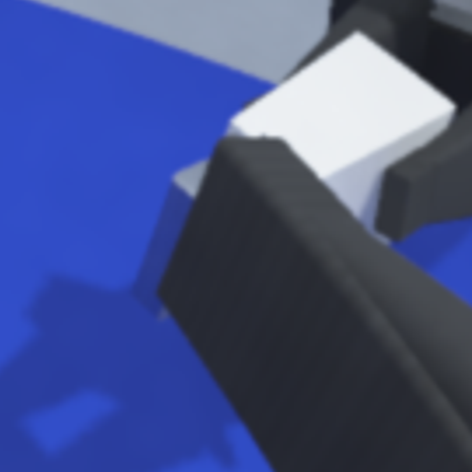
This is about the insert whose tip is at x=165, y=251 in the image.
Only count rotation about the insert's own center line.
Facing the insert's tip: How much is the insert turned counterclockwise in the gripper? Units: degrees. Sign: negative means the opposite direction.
-15
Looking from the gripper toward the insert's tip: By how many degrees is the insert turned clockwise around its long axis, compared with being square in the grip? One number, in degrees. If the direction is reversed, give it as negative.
-15
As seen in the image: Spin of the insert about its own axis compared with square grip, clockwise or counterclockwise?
clockwise
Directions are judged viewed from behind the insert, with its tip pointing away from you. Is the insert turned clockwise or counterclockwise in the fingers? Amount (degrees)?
counterclockwise, 15°
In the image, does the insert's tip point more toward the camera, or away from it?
toward
